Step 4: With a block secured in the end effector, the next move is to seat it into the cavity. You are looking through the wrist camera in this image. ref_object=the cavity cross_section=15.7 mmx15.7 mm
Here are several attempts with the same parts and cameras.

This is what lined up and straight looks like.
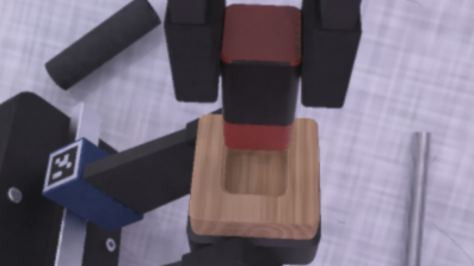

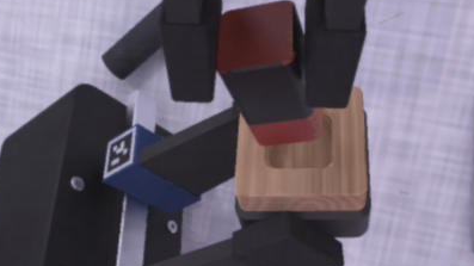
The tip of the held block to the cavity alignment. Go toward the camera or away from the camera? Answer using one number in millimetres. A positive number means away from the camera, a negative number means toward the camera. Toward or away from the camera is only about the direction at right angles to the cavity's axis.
2.8
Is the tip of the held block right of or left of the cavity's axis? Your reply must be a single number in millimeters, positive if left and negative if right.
2.0
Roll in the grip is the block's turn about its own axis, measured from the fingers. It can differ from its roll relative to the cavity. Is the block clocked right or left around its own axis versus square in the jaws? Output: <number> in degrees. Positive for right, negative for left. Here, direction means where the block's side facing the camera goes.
1
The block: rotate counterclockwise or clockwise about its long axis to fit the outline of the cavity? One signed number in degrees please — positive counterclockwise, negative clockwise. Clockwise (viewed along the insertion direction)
-1
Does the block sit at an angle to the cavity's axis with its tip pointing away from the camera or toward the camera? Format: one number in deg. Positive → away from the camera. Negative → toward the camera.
2

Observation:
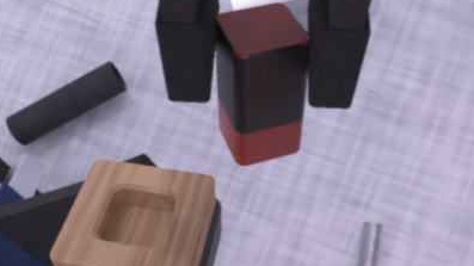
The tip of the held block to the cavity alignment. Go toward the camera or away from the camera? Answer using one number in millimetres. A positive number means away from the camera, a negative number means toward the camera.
-4.7
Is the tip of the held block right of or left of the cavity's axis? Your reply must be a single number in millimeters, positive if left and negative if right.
-28.1
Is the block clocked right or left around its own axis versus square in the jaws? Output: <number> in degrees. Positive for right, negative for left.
22
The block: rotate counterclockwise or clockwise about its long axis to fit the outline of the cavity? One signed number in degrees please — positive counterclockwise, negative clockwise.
-29
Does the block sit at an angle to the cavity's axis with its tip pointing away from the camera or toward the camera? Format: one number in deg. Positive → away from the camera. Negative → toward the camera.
-1

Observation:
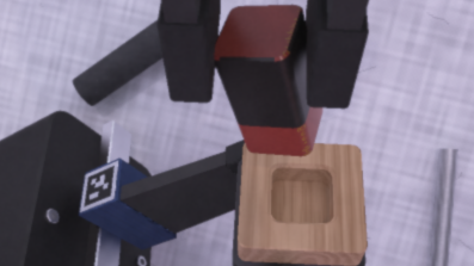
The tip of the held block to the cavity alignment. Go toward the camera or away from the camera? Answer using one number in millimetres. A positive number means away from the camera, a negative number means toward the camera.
-2.0
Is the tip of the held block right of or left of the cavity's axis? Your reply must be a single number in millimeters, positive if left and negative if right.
6.2
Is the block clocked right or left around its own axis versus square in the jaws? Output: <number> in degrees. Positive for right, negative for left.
-13
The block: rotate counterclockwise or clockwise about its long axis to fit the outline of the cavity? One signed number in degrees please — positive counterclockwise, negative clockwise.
13
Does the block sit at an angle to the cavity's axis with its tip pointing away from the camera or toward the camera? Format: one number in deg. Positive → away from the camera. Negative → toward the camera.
-3

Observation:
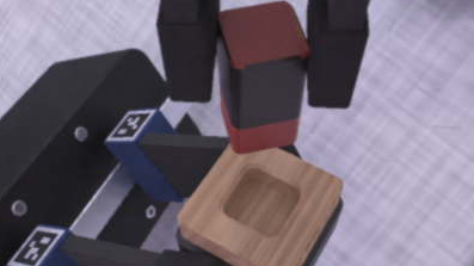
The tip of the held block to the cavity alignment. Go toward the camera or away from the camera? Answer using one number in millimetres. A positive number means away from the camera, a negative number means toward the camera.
-7.9
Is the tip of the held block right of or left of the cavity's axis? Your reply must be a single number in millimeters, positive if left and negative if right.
1.9
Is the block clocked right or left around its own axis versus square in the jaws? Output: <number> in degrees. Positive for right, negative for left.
17
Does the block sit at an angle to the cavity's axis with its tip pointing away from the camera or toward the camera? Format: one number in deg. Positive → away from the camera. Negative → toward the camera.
0

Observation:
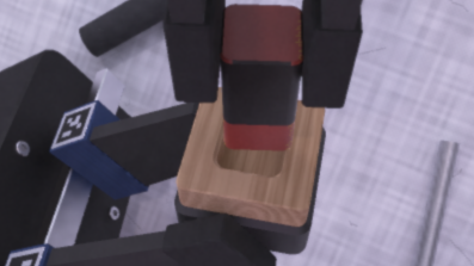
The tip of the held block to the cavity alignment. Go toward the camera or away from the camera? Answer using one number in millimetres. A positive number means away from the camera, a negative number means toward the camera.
1.9
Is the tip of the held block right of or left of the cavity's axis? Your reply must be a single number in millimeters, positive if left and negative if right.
-0.9
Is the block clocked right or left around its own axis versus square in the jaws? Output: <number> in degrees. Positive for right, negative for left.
1
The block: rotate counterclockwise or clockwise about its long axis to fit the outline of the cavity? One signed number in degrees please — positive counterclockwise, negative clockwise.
-10
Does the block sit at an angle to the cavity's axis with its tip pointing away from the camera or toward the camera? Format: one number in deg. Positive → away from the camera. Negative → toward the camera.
0

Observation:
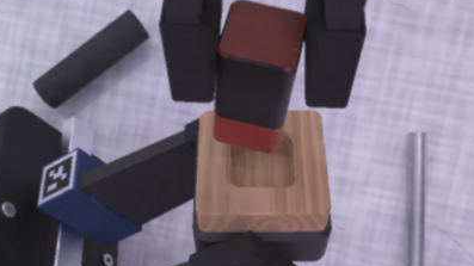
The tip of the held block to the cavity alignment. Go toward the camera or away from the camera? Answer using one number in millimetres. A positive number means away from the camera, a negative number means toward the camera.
0.1
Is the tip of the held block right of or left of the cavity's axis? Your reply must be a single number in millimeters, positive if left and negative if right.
2.9
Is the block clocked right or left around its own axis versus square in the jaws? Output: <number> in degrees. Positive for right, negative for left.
-10
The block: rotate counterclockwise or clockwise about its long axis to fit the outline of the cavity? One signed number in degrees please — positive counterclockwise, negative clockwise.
13
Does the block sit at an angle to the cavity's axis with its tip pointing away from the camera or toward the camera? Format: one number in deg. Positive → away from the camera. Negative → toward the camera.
4

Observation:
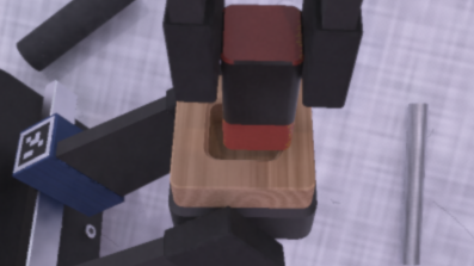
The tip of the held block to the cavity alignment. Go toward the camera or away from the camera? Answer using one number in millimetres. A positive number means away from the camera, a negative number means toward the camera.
0.1
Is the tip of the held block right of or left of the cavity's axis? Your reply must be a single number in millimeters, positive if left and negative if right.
-3.0
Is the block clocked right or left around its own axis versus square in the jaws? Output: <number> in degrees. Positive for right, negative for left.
2
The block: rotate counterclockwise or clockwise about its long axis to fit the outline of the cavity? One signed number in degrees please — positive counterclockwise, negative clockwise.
0
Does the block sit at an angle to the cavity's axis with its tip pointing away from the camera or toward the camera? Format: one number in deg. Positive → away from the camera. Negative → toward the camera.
0
